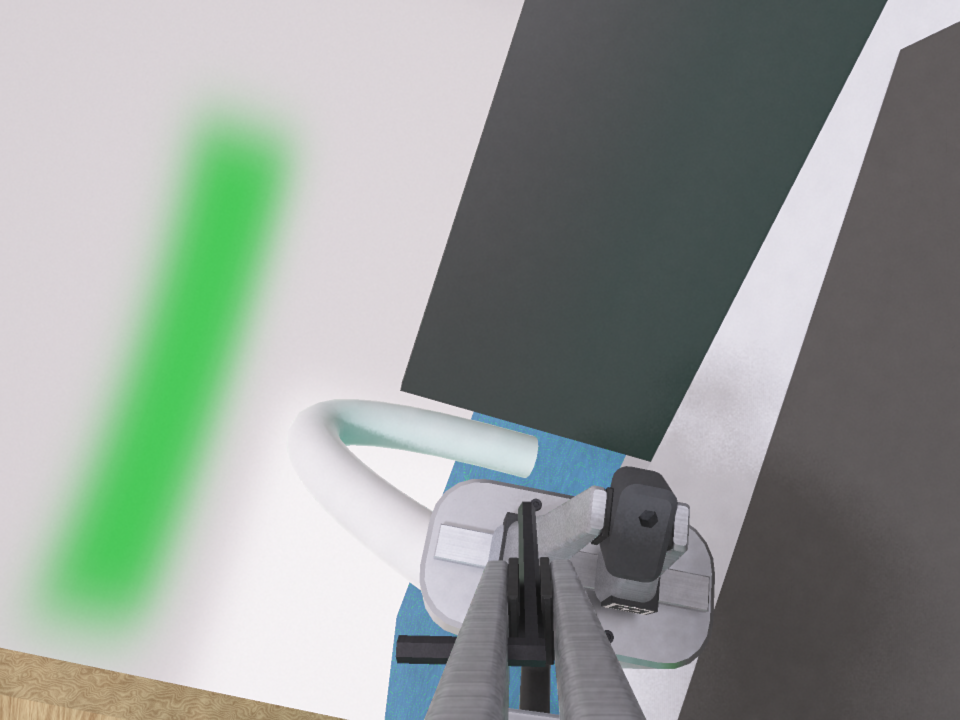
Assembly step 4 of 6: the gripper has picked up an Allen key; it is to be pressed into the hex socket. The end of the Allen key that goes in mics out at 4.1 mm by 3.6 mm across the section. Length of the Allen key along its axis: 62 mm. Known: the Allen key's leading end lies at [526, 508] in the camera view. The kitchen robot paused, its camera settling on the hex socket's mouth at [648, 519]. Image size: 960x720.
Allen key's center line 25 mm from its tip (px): [528, 553]
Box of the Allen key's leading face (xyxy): [518, 501, 534, 515]
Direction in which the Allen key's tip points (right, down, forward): [0.05, -0.16, 0.99]
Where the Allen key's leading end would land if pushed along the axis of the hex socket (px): [526, 501]
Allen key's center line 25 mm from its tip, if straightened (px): [528, 553]
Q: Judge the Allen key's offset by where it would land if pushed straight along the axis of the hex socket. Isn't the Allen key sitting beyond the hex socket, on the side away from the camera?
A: No
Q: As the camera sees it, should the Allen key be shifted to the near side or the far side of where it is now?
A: the far side
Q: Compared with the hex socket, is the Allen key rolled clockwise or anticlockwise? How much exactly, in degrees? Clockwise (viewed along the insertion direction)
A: Anticlockwise, 11°
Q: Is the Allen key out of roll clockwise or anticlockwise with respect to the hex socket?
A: Anticlockwise
